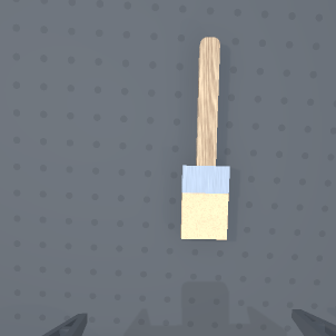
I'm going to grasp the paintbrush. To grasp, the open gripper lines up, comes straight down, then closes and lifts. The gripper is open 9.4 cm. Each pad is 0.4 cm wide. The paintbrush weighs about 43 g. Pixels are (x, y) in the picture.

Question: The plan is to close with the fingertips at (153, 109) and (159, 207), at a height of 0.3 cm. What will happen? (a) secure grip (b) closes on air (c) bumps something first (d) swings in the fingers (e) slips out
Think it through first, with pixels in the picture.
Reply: Way in: clear.
Between the pads: nothing. They close 1.9 cm to the side of it.
Answer: b
